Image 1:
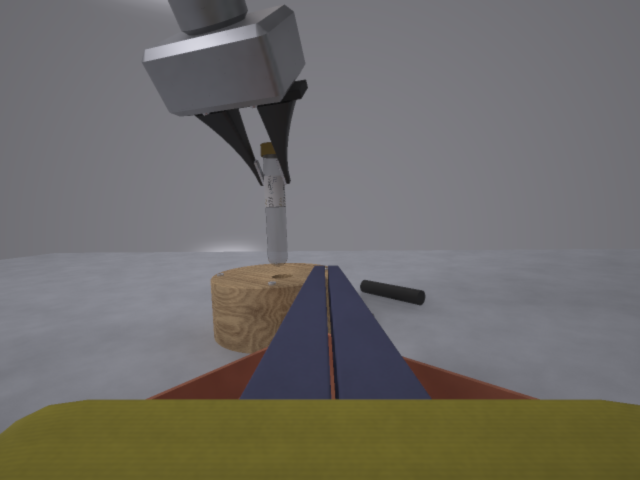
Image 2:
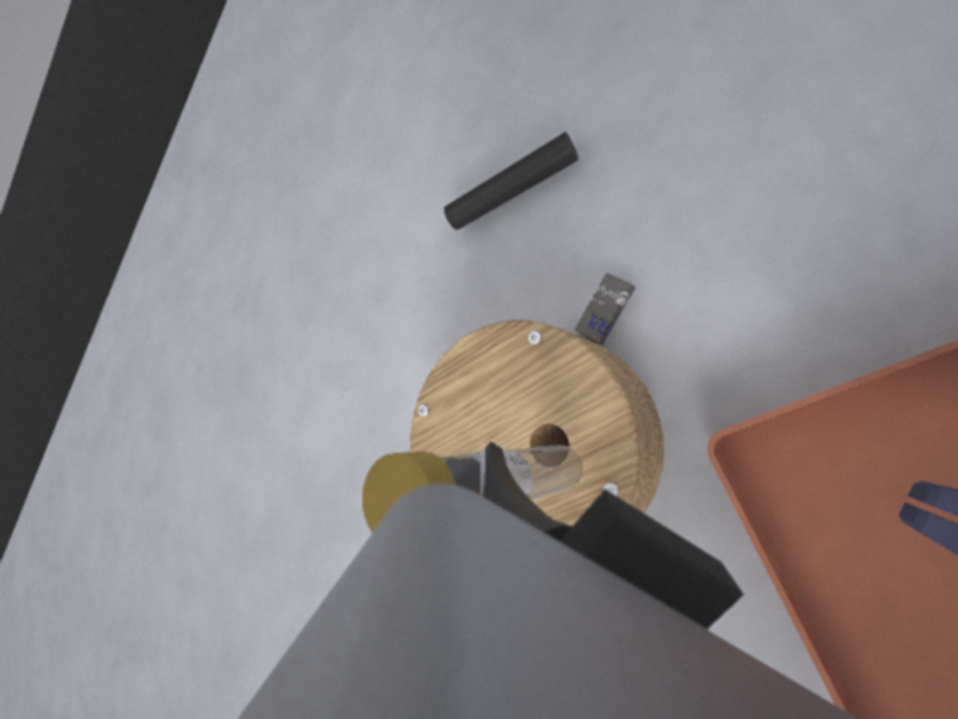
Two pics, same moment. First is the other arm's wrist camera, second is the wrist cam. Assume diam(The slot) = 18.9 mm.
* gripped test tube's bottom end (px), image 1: (278, 266)
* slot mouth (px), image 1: (282, 276)
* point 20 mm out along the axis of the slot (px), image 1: (281, 254)
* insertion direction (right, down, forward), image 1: [0.03, 1.00, 0.08]
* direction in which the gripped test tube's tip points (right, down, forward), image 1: [0.03, 1.00, 0.08]
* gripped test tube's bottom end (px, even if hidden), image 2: (568, 466)
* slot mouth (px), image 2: (549, 445)
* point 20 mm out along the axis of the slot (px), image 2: (528, 447)
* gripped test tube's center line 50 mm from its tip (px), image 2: (507, 478)
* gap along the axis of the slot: 12 mm
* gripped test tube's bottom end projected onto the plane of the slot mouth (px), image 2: (578, 463)
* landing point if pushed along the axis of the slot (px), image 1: (278, 279)
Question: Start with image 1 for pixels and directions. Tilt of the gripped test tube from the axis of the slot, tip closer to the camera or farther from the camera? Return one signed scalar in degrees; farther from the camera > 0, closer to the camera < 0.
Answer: 0
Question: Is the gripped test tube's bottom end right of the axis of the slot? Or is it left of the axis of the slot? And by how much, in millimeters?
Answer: left, 3 mm
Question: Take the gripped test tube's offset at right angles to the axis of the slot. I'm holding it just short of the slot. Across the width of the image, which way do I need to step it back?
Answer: To the right.
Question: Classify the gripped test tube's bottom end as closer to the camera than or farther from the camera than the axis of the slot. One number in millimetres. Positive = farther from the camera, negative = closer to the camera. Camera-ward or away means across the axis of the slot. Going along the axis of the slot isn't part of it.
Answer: -15
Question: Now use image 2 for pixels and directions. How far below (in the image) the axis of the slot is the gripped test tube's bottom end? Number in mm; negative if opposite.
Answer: 9
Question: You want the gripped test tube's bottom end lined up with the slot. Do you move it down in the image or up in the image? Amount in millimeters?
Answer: up, 9 mm
